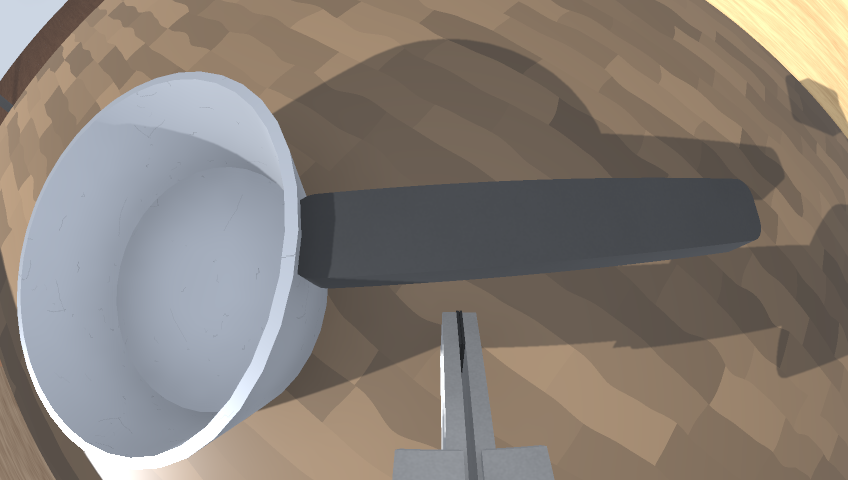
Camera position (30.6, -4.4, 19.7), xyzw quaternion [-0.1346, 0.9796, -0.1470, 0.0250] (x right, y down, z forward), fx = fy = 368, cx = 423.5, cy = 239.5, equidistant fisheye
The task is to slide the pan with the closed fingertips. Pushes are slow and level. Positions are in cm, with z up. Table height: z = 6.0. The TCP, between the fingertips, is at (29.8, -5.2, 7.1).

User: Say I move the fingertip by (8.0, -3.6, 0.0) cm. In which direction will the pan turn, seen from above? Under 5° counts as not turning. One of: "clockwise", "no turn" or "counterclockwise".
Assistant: counterclockwise

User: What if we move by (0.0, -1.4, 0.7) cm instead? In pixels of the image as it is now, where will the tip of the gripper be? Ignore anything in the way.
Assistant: (470, 291)
